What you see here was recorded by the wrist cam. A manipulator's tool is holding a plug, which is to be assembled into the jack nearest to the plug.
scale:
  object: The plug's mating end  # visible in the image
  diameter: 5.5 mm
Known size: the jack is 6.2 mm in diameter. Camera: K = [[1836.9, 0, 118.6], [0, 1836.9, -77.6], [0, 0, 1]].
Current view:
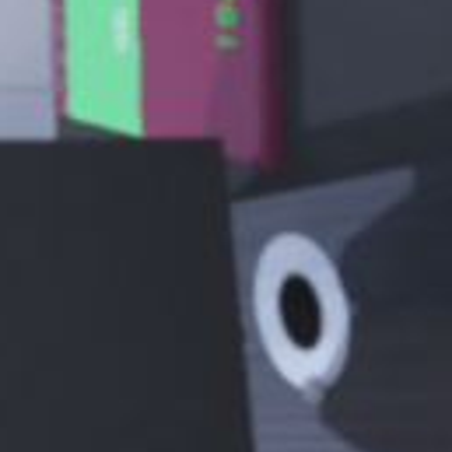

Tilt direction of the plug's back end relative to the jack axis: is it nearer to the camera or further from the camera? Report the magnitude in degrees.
0.8 degrees nearer
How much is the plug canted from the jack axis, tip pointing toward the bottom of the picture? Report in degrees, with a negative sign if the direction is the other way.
0.7
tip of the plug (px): (234, 330)
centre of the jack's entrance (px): (300, 311)
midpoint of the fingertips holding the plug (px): (75, 300)
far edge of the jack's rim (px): (278, 316)
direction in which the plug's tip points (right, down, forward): [0.86, -0.04, 0.52]
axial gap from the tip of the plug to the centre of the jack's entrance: 6.1 mm
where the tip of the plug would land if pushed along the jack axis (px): (299, 317)
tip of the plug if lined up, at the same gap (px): (235, 324)
